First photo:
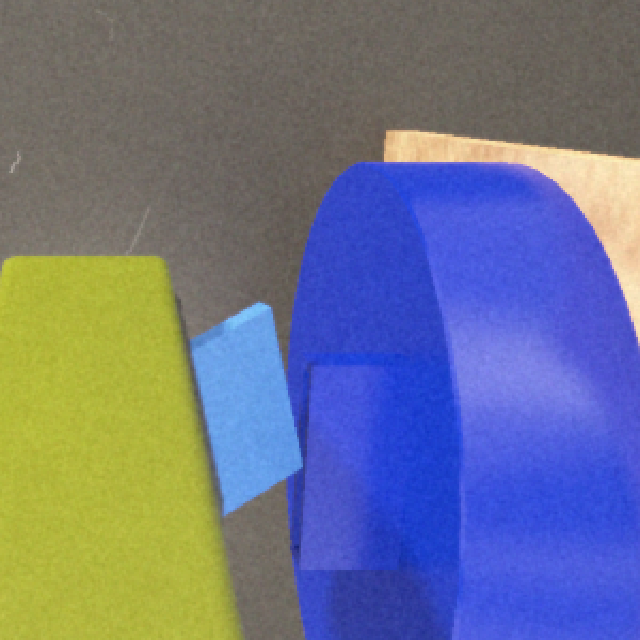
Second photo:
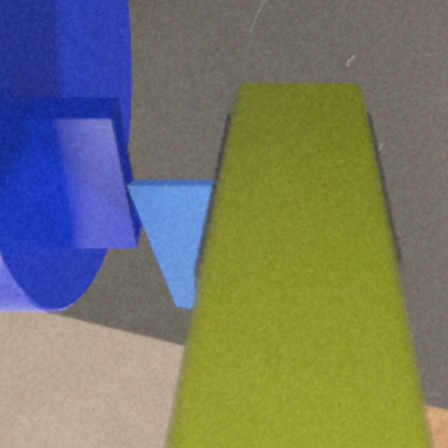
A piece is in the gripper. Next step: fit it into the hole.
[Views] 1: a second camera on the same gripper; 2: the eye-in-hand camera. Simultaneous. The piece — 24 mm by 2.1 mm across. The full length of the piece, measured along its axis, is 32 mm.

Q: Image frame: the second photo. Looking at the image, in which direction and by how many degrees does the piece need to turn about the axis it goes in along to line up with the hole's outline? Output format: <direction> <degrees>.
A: counterclockwise 12
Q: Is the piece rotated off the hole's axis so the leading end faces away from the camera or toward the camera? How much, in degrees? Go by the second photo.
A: Away, 32°
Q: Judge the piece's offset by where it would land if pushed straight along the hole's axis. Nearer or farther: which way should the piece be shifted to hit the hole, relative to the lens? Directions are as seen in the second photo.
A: Nearer
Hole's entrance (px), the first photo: [300, 462]
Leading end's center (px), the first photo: [283, 387]
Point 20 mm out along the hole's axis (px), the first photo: [146, 462]
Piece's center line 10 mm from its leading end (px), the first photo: [217, 426]
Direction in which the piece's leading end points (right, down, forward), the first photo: [0.85, -0.45, 0.29]
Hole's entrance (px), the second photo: [128, 176]
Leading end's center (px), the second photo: [155, 245]
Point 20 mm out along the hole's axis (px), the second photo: [250, 176]
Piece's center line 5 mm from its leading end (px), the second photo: [178, 246]
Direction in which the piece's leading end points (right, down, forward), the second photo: [-0.85, 0.03, 0.53]
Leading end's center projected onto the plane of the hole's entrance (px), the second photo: [133, 245]
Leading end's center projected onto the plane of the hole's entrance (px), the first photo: [313, 387]
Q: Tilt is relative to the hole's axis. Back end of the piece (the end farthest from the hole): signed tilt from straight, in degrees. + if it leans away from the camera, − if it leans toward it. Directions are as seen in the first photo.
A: -17°
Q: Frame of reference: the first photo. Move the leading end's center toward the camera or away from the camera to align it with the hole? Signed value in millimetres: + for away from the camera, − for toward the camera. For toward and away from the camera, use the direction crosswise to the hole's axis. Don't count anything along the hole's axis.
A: 8
